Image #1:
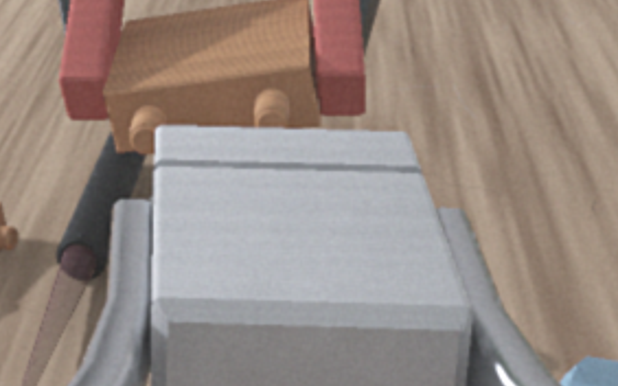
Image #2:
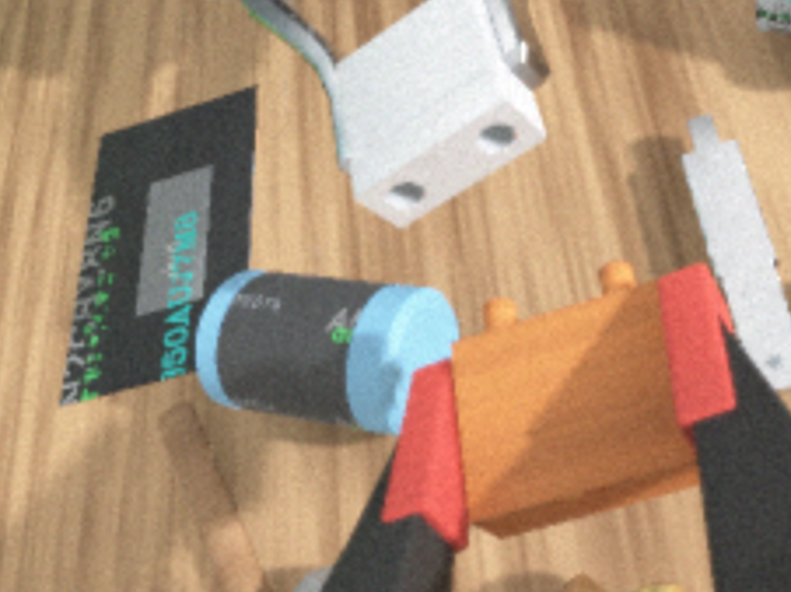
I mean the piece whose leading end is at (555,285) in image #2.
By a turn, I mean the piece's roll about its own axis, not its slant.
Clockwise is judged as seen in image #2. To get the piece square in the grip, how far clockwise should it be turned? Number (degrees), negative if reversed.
-7

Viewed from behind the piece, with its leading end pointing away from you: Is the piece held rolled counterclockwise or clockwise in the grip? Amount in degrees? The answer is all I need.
7 deg clockwise

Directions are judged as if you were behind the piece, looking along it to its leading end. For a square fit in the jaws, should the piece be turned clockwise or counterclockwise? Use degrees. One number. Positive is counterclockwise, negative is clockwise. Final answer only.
7

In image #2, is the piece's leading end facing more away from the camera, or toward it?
Away
